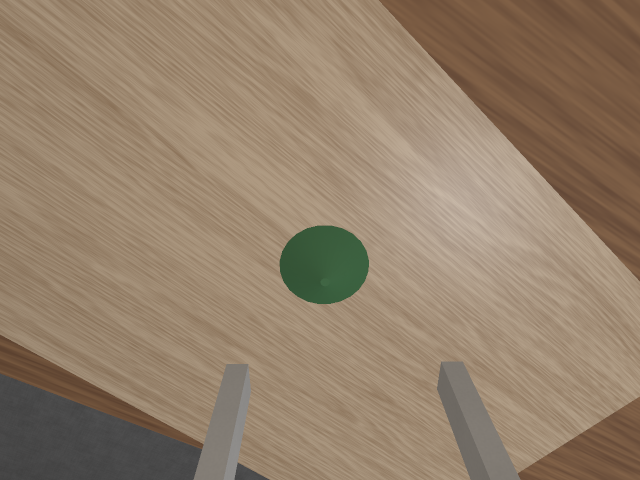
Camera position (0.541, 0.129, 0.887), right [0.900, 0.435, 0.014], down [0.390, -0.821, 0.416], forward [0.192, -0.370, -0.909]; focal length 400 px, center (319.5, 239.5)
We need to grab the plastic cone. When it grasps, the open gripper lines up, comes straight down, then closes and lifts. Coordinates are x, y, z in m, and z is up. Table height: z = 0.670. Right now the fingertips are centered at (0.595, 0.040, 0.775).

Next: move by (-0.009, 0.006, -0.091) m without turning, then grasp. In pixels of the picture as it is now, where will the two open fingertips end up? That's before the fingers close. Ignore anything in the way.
(262, 243) and (383, 242)

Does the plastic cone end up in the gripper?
No.
